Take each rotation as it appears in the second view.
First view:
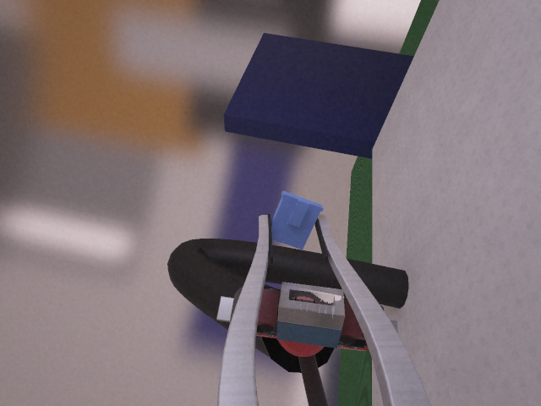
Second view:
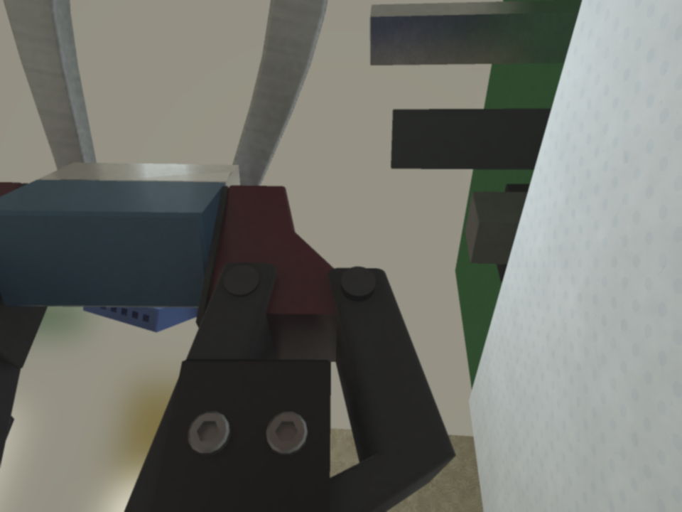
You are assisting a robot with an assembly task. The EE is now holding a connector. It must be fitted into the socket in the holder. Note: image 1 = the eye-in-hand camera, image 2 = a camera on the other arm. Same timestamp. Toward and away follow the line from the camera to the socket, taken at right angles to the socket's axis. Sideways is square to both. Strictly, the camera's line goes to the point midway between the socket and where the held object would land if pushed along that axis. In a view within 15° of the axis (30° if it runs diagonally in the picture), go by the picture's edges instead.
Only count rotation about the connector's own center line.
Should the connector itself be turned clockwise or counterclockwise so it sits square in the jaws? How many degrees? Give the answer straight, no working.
1° clockwise

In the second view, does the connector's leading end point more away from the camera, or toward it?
toward
